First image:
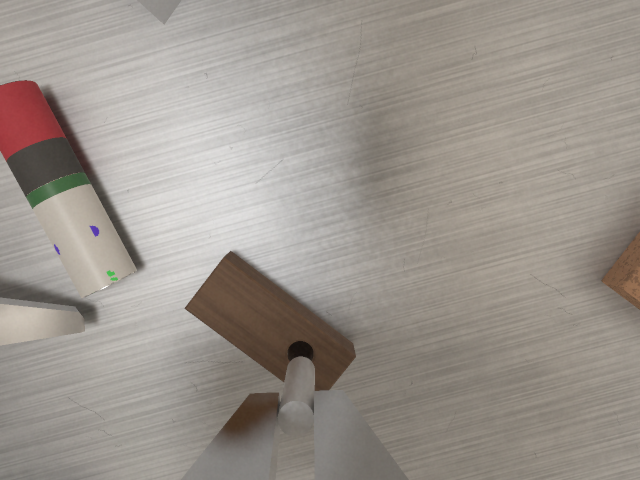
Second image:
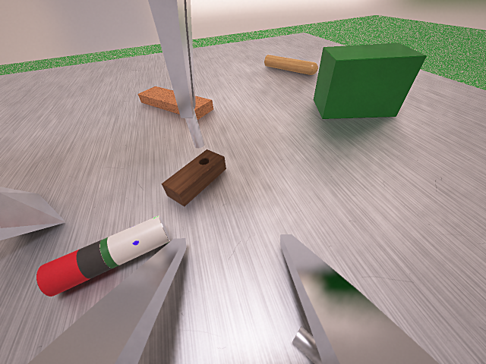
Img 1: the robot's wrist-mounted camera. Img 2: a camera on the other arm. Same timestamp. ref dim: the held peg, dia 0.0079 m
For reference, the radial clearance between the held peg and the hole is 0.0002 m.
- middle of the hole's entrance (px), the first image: (300, 354)
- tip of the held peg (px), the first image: (300, 370)
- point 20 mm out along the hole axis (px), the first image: (298, 377)
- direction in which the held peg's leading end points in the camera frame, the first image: [-0.01, -0.05, 1.00]
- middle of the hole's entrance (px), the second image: (204, 161)
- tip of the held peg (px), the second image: (199, 145)
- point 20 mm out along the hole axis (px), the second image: (199, 140)
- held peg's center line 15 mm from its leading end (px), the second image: (194, 128)
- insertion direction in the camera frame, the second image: [0.06, 0.71, 0.70]
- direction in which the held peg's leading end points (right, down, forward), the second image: [0.12, 0.70, 0.70]
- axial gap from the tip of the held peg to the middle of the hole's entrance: 15.6 mm
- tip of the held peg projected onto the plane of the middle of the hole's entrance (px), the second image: (203, 160)
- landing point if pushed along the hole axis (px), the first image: (302, 352)
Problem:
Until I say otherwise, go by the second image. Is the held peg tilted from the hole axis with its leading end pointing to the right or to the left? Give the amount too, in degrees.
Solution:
4° right
